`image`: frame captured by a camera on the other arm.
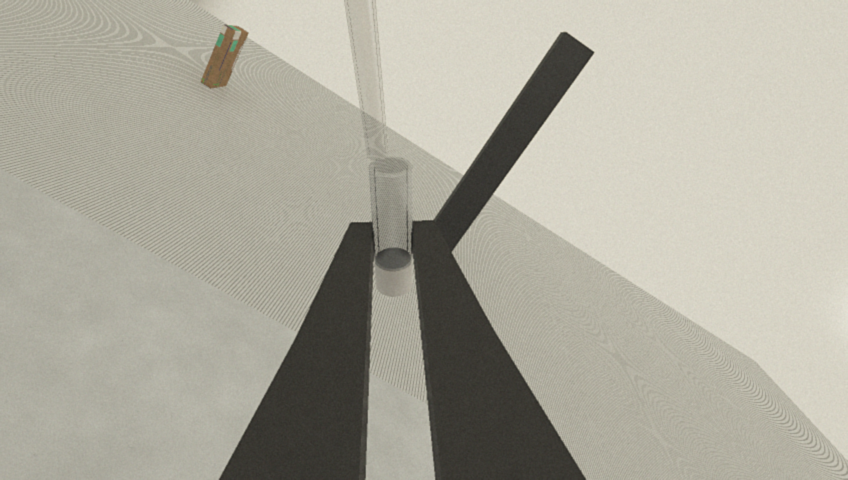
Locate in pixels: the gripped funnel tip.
(377, 155)

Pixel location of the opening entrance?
(390, 165)

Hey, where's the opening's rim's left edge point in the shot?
(373, 166)

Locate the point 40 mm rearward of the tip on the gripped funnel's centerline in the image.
(360, 7)

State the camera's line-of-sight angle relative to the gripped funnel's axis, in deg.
66 degrees

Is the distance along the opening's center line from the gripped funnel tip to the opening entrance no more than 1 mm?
Yes

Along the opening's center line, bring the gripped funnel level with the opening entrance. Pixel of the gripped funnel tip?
(378, 156)

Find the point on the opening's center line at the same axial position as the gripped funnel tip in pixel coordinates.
(390, 164)

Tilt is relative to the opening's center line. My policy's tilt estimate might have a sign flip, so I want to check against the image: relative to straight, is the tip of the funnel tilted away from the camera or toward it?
The tip is tilted toward the camera.

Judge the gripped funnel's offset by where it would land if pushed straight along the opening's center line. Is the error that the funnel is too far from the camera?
Yes

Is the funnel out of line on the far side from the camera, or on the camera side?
On the far side from the camera, 5.9 mm.

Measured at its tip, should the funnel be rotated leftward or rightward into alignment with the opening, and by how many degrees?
Leftward, 4°

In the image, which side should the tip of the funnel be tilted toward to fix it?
Left

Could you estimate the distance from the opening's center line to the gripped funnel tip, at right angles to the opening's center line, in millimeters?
6.9 mm
